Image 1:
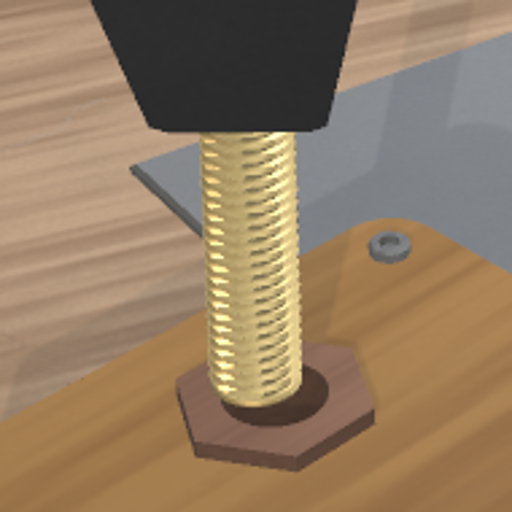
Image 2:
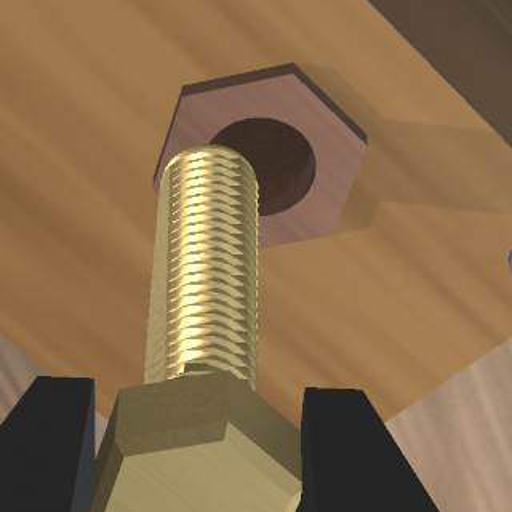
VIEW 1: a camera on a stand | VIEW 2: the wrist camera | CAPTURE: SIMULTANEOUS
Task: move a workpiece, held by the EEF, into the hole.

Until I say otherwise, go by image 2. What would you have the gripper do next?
Shift the workpiece 4.0 mm right and 1.3 mm farther from the camera. Then slide it straight in.

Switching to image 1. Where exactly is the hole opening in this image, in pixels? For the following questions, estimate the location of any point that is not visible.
[275, 393]

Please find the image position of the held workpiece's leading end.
[255, 381]

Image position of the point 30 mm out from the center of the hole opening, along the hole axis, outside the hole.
[260, 115]

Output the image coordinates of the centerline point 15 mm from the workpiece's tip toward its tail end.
[251, 243]

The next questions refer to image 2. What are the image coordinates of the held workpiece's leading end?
[208, 183]

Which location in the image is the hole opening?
[258, 167]

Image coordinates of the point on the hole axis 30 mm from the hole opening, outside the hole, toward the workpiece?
[259, 391]

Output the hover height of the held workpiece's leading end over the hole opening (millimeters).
4.7

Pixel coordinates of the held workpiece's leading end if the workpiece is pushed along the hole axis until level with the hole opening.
[210, 153]

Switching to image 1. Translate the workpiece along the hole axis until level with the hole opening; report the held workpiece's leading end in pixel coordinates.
[258, 422]

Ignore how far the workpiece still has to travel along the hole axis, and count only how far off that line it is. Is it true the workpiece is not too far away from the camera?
Yes

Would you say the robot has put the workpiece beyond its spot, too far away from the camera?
No

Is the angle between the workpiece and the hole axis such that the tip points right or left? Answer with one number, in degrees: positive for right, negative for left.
-1

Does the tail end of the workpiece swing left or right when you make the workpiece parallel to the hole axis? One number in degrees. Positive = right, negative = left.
-1
